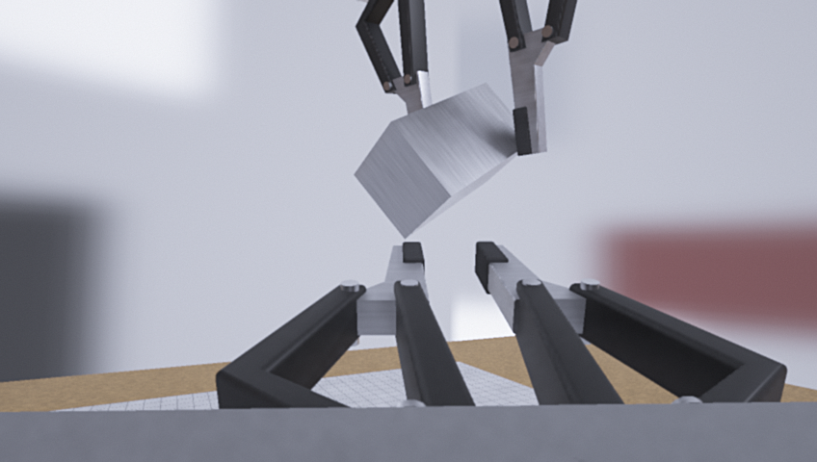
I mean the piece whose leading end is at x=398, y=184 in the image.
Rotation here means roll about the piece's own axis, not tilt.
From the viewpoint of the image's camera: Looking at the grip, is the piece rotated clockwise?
No
